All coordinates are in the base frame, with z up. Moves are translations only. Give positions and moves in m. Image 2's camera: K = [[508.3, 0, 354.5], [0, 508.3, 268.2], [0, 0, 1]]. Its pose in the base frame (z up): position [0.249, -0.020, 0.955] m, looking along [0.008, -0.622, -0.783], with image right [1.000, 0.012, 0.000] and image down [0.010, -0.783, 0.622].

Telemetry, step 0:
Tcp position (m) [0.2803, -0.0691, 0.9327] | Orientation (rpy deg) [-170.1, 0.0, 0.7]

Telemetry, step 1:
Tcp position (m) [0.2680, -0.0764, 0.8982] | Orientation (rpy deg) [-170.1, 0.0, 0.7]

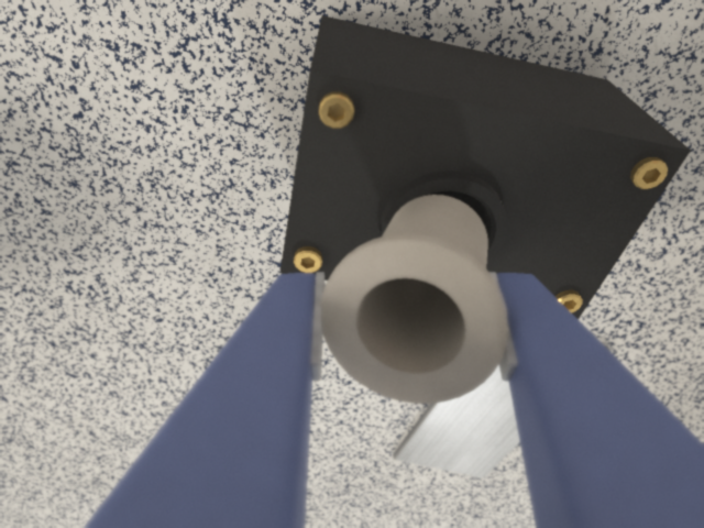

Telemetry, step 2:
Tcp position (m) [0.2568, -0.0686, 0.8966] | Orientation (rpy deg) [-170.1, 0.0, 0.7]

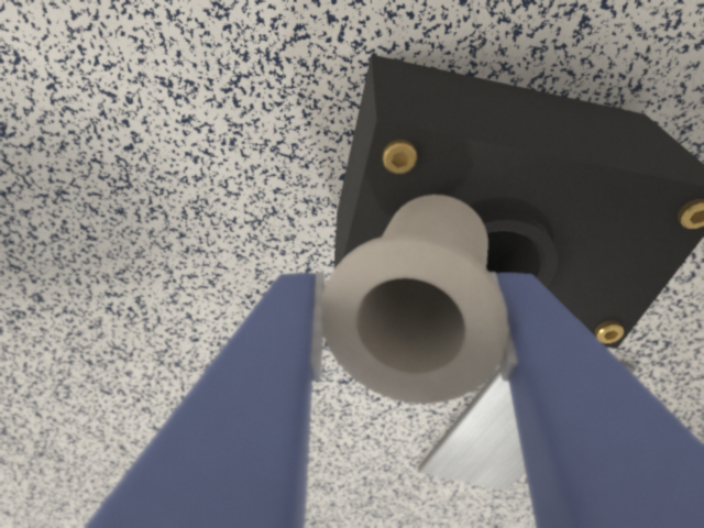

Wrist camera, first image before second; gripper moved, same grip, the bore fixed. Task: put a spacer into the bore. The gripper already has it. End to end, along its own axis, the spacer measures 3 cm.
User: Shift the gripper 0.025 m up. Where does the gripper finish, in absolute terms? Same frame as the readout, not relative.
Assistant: [0.2568, -0.0686, 0.9216]
